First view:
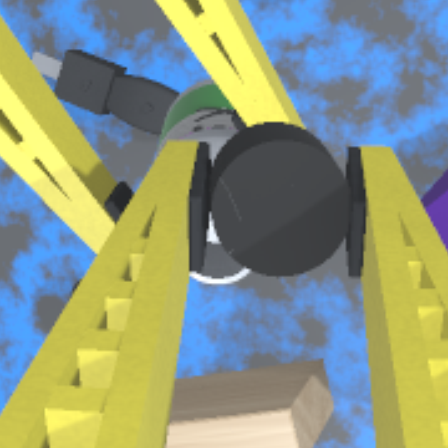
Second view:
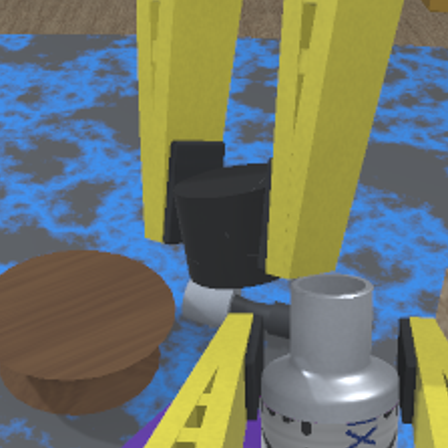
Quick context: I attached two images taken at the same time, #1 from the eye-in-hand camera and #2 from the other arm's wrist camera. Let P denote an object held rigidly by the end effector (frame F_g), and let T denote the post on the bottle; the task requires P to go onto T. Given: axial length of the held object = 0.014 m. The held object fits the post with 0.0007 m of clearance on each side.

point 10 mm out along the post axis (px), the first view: (215, 277)
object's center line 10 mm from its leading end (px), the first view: (279, 201)
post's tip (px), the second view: (331, 284)
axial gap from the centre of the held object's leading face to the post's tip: 3.9 mm

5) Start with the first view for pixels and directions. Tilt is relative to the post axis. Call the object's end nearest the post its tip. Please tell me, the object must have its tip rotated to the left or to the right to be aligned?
To the right.

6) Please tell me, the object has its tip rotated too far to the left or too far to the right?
Too far to the left.

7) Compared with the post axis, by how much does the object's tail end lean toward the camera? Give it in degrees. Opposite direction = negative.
10
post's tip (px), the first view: (217, 246)
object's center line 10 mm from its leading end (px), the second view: (236, 205)
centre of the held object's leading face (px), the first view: (273, 184)
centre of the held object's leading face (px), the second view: (246, 267)
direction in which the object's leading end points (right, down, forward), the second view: [0.12, 0.94, 0.32]
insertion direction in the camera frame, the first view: [-0.04, -0.27, 0.96]
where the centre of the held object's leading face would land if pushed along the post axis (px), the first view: (272, 173)

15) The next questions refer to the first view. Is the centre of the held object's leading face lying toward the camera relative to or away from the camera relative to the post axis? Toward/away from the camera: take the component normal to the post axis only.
toward
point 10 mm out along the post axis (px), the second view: (333, 223)
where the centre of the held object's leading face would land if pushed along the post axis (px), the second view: (246, 291)

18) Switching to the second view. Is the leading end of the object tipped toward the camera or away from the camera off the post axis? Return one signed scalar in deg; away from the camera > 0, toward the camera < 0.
5

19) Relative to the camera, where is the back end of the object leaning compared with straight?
Toward the camera

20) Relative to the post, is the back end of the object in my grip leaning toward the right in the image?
No

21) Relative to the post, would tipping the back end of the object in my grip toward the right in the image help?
Yes
